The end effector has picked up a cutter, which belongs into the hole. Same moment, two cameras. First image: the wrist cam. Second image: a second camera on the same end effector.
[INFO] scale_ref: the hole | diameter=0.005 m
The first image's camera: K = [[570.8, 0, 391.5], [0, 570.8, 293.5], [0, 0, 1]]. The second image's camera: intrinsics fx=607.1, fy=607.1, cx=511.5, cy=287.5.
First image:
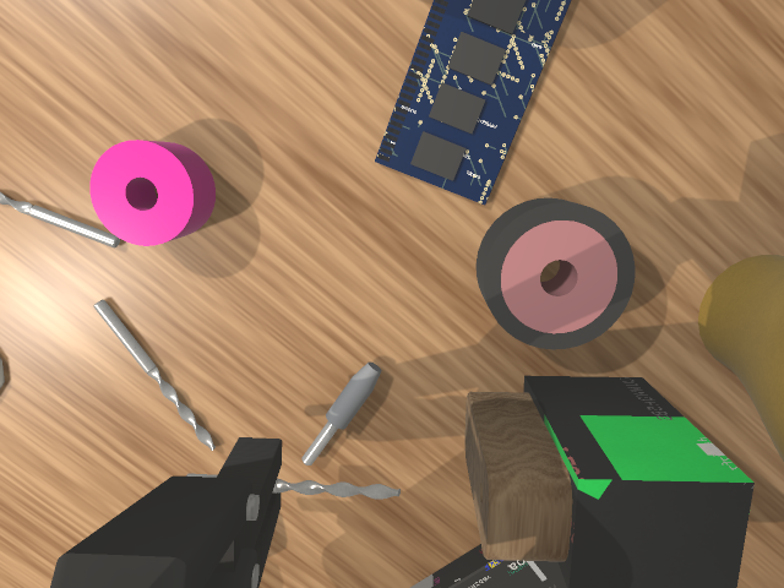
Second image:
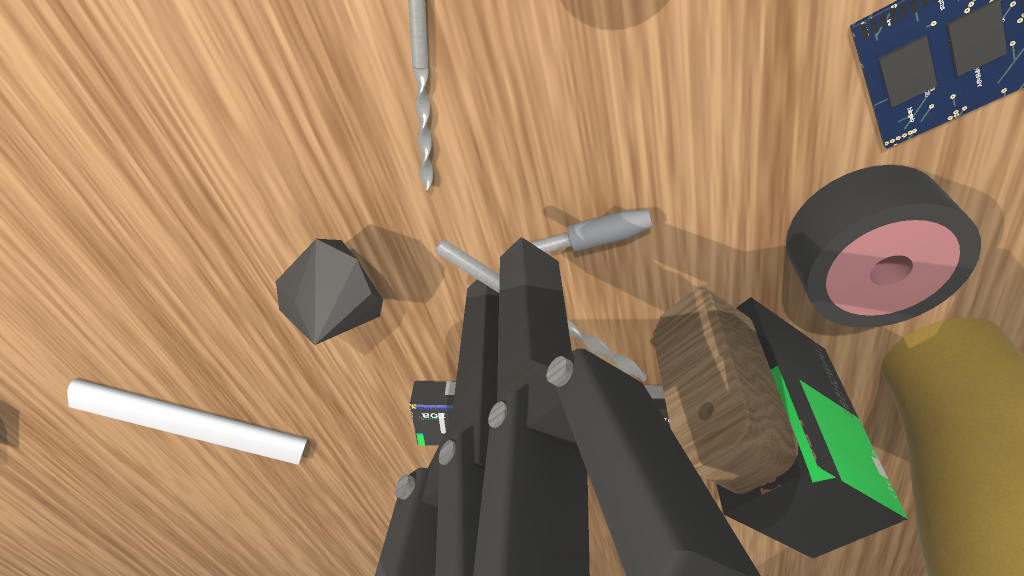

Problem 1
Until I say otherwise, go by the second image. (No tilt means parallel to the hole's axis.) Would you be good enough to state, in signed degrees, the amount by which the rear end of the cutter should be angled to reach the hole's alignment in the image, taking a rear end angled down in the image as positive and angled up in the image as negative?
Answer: +3°

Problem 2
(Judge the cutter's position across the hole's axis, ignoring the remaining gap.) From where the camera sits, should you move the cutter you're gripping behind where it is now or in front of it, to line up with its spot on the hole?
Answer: In front

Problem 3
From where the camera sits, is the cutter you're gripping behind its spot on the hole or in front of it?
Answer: Behind

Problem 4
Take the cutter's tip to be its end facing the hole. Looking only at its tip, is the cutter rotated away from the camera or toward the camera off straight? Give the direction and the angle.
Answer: Toward the camera, 11°

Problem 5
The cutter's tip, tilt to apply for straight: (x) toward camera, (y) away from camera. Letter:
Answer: y
